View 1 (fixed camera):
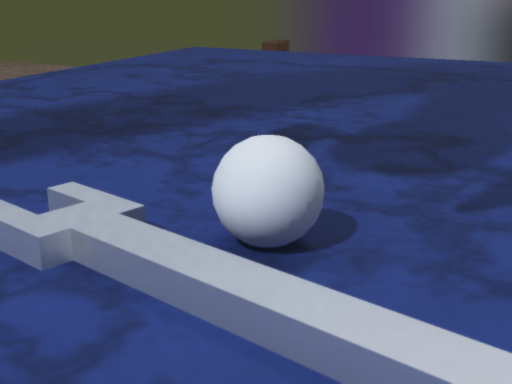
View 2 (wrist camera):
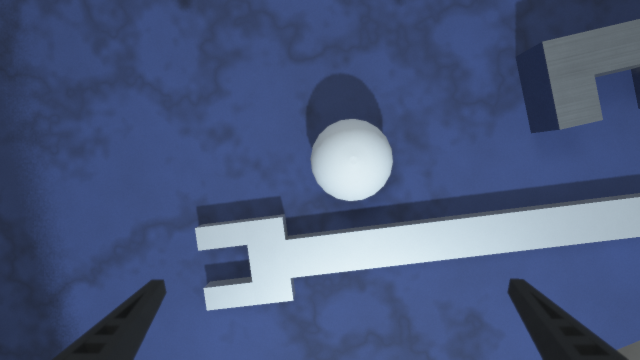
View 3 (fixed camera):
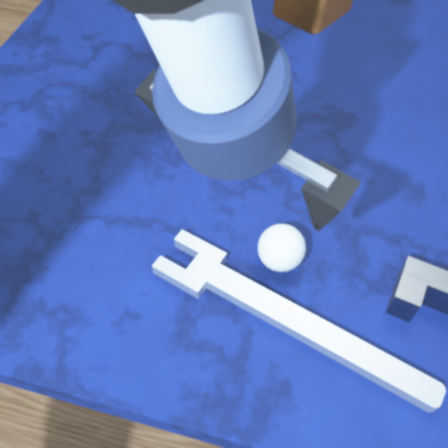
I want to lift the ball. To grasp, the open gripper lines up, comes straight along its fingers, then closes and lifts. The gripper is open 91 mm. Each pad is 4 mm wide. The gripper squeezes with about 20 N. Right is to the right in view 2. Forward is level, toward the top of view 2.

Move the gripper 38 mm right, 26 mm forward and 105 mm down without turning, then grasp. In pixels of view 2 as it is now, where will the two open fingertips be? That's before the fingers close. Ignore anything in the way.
(319, 174) and (498, 172)

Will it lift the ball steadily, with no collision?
No.

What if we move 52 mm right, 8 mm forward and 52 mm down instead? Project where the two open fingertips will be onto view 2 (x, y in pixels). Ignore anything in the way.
(351, 227) and (590, 225)

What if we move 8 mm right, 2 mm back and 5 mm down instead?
(201, 286) and (530, 286)

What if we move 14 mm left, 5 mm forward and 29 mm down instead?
(158, 245) and (429, 244)

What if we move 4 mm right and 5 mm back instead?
(182, 304) and (525, 304)

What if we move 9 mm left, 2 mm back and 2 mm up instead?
(127, 296) and (474, 296)

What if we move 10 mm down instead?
(179, 275) and (493, 274)
